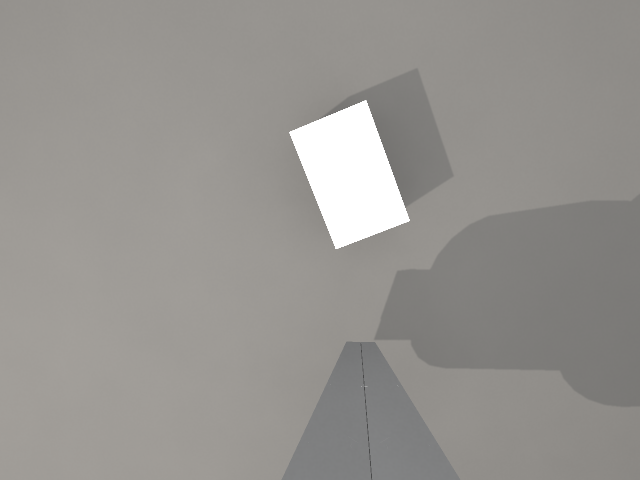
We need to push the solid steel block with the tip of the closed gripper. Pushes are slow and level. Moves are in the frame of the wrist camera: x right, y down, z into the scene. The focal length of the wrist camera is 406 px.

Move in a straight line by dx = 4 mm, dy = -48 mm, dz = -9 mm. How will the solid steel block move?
It slides, and turns counterclockwise by about 15° (seen from above).

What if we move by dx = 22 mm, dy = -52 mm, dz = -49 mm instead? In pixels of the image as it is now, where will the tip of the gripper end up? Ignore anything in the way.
(501, 156)

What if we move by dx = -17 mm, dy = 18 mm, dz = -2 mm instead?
(304, 417)

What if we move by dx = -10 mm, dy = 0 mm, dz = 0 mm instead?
(326, 356)
